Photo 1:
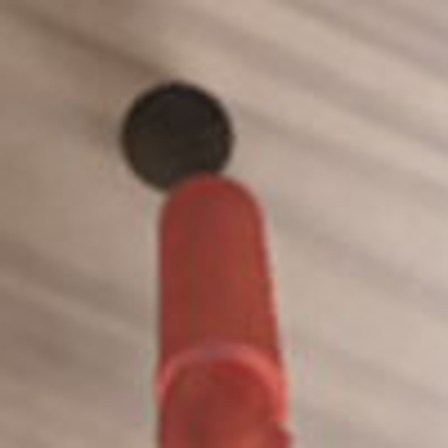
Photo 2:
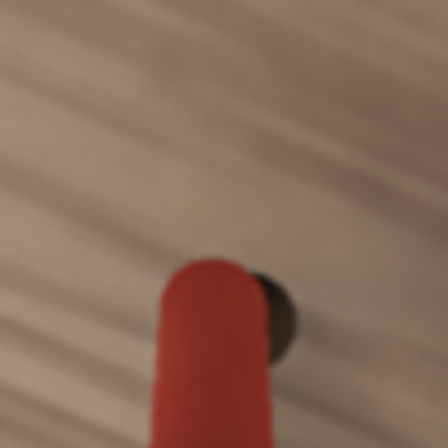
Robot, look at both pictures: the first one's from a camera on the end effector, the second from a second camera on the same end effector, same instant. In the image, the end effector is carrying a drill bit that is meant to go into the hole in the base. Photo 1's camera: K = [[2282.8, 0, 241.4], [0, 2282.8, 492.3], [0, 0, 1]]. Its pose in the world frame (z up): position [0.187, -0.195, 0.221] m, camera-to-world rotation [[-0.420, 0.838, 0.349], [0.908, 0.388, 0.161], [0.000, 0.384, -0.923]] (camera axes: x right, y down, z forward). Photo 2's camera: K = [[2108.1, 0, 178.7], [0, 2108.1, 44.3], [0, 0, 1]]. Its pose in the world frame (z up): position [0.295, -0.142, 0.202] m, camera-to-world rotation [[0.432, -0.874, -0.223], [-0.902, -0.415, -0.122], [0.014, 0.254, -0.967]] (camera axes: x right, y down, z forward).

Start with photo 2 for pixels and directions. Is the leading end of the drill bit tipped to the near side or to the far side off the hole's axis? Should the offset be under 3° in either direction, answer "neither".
neither
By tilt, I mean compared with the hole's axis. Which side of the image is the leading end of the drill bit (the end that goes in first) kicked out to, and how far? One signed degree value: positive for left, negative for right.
-1.6°
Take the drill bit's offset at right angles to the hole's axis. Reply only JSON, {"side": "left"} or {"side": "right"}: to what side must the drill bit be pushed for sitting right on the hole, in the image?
{"side": "right"}
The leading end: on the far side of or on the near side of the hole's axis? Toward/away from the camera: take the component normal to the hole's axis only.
Near side
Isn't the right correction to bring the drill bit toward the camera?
No
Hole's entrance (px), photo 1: (177, 138)
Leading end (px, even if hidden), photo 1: (210, 223)
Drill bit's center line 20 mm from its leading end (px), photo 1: (215, 301)
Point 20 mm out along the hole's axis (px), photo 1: (170, 199)
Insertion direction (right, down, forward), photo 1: [0.00, -0.38, 0.92]
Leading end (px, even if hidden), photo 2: (212, 304)
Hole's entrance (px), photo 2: (241, 323)
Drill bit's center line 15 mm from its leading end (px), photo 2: (212, 371)
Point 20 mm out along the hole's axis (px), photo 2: (252, 418)
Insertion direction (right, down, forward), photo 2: [-0.01, -0.25, 0.97]
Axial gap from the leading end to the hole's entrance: 8.5 mm
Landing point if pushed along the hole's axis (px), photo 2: (209, 268)
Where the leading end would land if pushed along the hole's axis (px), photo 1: (211, 196)
